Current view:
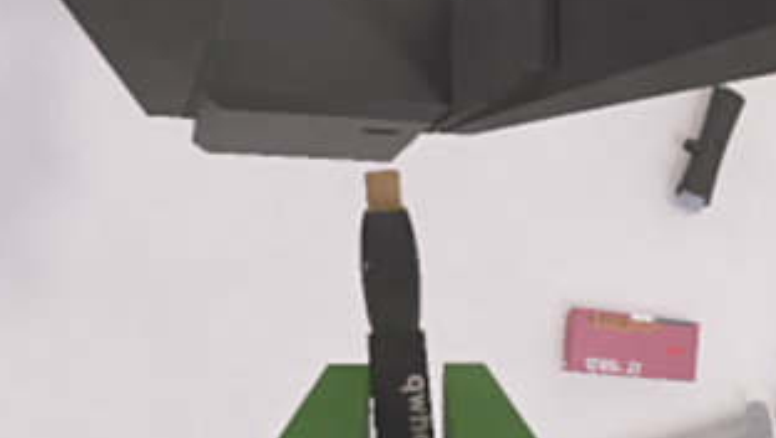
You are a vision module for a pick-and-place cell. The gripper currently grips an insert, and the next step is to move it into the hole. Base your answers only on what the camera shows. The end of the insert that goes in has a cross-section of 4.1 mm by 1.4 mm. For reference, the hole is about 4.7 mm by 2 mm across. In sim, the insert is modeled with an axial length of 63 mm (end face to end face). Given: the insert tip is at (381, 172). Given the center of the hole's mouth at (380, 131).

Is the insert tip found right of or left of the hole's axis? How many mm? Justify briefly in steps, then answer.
Leading end at (381, 172), hole at (380, 131)
Gap along the axis ≈ 5.3 mm
Pushed straight in, it lands at (381, 128)
Its miss has a component of 1.6 px right
Scale that way ≈ 8.53 px/mm
Offset = 1.6 / 8.53 = 0.2 mm
Answer: right, 0.2 mm

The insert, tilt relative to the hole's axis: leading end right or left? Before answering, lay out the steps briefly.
Leading end at (381, 172)
20 mm back along its center line: (396, 341)
If it were straight, that would be at (381, 345)
The difference has a component of 14.4 px right
At about 9.01 px/mm, that's 14.4 / 9.01 = 1.6 mm
Its tail end leans asin(1.6 / 20) = 5° that way, so its leading end points left
Answer: left

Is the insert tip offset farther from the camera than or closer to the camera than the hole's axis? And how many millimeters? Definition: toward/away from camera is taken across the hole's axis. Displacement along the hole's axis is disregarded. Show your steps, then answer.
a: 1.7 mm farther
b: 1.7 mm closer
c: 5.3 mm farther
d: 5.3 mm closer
Leading end at (381, 172), hole at (380, 131)
Gap along the axis ≈ 5.3 mm
Pushed straight in, it lands at (381, 128)
Its miss has a component of 3.8 px closer to the camera
Scale that way ≈ 2.28 px/mm
Offset = 3.8 / 2.28 = 1.7 mm
Answer: b

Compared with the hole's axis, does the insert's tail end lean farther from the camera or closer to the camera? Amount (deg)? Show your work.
If it were straight, the insert would be seen about 77° from end-on
It's seen about 68° from end-on
Its tail end leans 77 - 68 = 9° closer to the camera, so its leading end points farther from the camera
Answer: closer, 9 degrees
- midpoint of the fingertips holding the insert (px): (406, 430)
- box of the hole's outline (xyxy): [360, 128, 399, 134]
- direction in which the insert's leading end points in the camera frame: [-0.09, -0.95, 0.30]
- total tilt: 10 degrees
